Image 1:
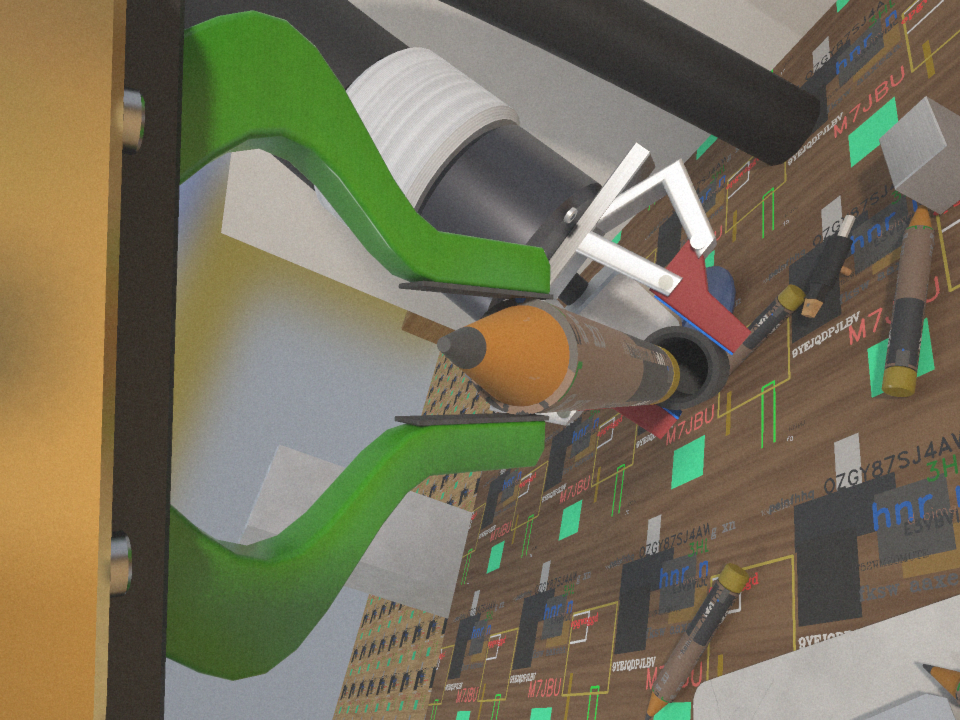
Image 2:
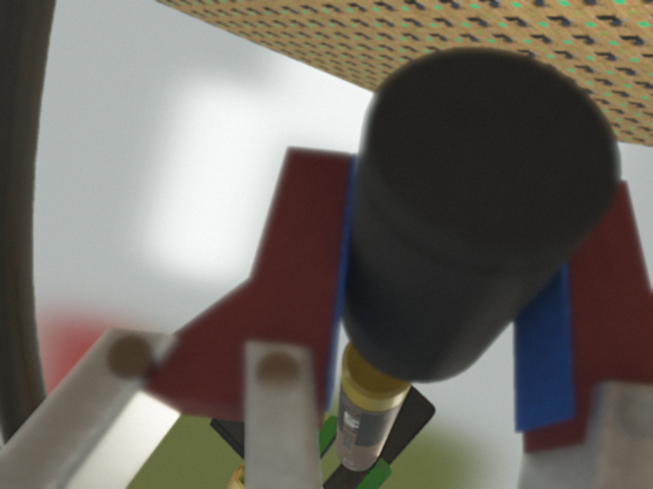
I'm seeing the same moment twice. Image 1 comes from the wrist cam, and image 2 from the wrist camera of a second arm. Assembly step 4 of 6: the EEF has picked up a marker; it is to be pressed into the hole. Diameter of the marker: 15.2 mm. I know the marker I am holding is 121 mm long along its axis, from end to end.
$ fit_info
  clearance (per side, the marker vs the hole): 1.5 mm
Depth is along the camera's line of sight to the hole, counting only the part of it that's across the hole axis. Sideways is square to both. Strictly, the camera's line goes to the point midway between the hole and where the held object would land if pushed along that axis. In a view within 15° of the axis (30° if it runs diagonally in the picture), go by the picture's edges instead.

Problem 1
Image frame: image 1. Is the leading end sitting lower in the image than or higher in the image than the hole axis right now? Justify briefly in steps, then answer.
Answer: Leading end at (650, 374), hole at (675, 367)
Gap along the axis ≈ 28.6 mm
Pushed straight in, it lands at (666, 373)
Its miss has a component of 5.8 px down in the image
Scale that way ≈ 3.41 px/mm
Offset = 5.8 / 3.41 = 1.7 mm
Answer: Lower

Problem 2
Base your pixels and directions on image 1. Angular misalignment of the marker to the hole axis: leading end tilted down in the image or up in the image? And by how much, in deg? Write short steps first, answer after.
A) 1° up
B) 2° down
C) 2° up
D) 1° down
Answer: Leading end at (650, 374)
50 mm back along its center line: (605, 368)
If it were straight, that would be at (605, 378)
The difference has a component of 9.7 px up in the image
At about 5.22 px/mm, that's 9.7 / 5.22 = 1.9 mm
Its tail end leans asin(1.9 / 50) = 2° that way, so its leading end points down in the image
Answer: B
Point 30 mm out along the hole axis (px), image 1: (658, 368)
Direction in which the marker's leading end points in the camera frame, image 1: [0.39, 0.04, 0.92]
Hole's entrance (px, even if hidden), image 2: (416, 306)
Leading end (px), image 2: (379, 361)
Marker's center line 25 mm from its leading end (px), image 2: (371, 393)
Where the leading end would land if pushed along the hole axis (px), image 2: (398, 309)

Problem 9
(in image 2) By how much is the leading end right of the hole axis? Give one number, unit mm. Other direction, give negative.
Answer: -2.5

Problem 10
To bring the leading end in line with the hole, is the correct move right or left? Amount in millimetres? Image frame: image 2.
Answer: Right, 2.5 mm

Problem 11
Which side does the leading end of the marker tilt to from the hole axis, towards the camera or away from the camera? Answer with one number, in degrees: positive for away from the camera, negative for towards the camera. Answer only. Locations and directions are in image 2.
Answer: 1

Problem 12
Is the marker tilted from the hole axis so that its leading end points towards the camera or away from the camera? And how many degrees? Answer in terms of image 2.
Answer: Away, 1°
